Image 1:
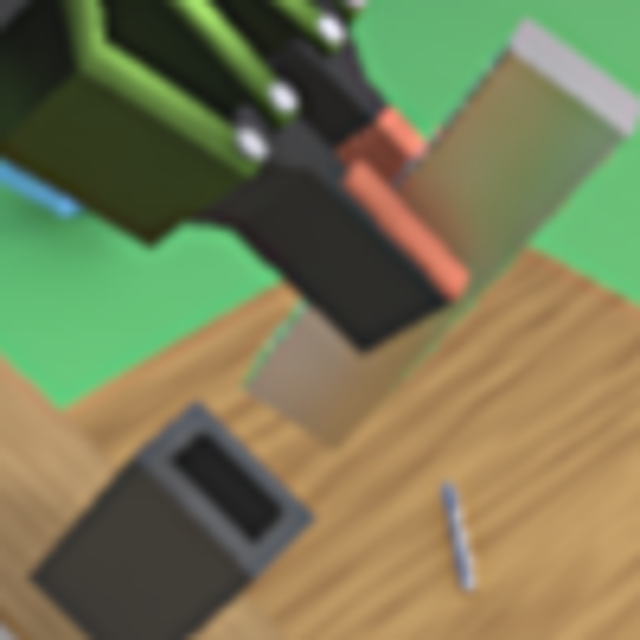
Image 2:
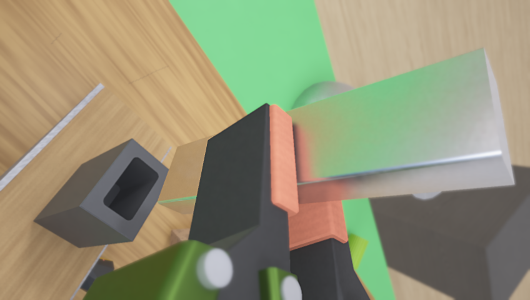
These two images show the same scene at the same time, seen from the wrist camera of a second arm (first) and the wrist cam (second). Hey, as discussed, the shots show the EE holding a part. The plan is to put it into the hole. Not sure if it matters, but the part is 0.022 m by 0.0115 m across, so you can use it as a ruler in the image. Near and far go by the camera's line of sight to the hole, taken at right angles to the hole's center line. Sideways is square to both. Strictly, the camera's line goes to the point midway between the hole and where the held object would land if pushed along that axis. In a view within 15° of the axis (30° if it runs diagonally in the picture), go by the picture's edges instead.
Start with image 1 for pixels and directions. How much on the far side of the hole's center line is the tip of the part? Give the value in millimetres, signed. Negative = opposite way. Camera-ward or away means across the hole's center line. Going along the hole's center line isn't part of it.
-2.0
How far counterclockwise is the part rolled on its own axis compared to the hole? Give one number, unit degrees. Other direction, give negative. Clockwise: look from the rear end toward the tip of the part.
13
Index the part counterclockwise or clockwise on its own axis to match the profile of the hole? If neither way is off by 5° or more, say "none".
Clockwise
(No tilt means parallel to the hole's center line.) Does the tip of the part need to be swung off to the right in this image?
No.
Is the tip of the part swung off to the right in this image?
Yes.
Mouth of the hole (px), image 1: (228, 486)
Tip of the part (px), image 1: (298, 402)
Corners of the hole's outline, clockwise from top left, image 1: (166, 459), (203, 427), (288, 512), (252, 547)
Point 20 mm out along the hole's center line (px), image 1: (277, 436)
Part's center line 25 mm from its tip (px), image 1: (363, 326)
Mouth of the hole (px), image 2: (133, 187)
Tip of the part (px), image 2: (181, 179)
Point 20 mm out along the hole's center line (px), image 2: (159, 179)
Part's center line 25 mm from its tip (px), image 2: (228, 169)
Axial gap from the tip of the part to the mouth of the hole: 32.4 mm
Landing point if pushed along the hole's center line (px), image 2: (134, 193)
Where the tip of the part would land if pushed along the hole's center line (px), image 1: (217, 485)
